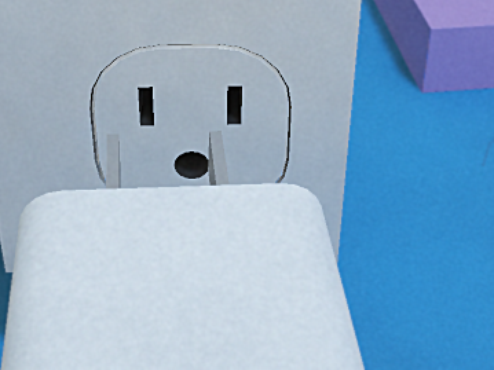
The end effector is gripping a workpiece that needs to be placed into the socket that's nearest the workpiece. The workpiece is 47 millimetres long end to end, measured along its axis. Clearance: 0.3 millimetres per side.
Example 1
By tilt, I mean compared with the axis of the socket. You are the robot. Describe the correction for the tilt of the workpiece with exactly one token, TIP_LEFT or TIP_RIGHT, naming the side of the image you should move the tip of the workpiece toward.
TIP_RIGHT
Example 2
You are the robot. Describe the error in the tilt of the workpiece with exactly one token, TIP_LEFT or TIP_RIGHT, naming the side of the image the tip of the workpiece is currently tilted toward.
TIP_LEFT
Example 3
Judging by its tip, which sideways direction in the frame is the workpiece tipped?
Left
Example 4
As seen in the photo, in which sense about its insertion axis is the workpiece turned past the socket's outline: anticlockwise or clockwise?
clockwise
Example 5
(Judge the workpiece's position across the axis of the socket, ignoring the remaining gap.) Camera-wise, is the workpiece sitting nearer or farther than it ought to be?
nearer
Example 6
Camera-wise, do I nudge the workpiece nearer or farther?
farther
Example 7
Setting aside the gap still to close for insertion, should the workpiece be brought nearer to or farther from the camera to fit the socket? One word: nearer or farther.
farther
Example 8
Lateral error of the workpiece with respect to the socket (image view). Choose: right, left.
Left
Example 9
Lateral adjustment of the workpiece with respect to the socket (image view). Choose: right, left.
Right
